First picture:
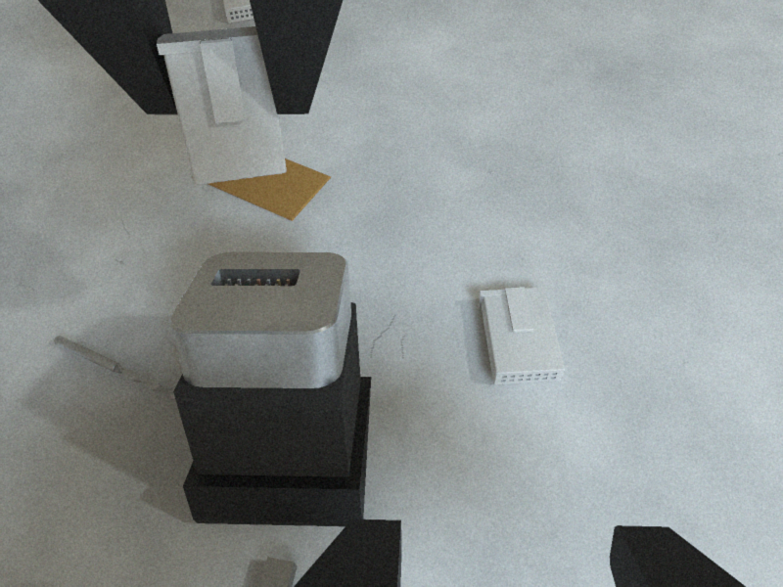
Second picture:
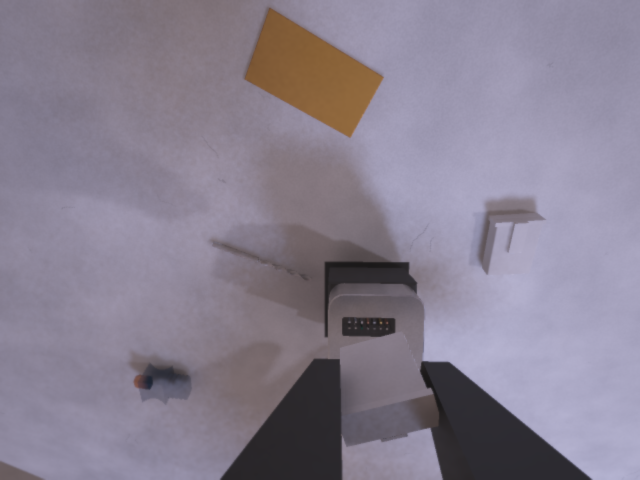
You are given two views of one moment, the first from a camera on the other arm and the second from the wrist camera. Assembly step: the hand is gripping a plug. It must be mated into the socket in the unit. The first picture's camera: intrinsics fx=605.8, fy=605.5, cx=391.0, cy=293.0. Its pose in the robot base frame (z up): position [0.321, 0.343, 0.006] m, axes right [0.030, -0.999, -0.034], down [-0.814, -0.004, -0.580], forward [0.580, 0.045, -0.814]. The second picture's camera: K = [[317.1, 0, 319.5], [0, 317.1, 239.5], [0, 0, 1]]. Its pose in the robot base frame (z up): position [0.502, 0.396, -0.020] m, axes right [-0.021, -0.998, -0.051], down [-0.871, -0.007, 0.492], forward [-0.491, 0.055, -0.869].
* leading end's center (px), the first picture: x=240, y=172
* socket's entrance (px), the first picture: x=256, y=277
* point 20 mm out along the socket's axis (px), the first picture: x=244, y=202
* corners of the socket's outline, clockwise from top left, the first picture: x=219, y=268, x=301, y=269, x=295, y=285, x=209, y=285
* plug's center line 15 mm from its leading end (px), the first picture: x=228, y=108
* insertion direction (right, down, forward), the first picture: [0.02, 0.84, 0.54]
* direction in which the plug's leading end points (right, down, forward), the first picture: [0.03, 0.81, 0.59]
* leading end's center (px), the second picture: x=373, y=349
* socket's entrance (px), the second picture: x=368, y=327
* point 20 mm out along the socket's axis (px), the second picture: x=374, y=351
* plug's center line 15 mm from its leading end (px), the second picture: x=380, y=379
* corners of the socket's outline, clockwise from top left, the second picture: x=342, y=316, x=395, y=318, x=395, y=337, x=341, y=336
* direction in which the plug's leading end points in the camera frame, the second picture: [0.06, -0.19, 0.98]
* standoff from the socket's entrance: 25.9 mm
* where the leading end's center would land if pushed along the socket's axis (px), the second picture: x=366, y=318
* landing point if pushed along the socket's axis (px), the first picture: x=256, y=269
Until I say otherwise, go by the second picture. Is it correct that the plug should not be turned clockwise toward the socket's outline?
No
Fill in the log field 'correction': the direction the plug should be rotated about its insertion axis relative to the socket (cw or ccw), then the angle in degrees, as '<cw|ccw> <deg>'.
cw 17.7
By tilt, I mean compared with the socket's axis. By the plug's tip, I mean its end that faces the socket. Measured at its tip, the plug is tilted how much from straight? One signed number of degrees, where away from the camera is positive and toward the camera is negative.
-3.0°
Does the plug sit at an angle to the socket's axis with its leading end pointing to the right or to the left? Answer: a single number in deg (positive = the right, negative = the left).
0.9
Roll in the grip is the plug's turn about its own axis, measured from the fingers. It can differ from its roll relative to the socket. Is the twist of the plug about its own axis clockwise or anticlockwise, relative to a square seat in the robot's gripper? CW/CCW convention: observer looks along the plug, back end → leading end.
anticlockwise
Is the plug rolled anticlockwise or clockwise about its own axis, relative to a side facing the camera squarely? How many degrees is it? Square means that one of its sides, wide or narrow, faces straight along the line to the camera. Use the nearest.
5.5° anticlockwise
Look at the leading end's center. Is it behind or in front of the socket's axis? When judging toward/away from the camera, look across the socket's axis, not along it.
in front
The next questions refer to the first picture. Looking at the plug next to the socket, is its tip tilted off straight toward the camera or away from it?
Its tip is tilted off away from the camera.
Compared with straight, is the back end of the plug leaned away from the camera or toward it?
Toward the camera
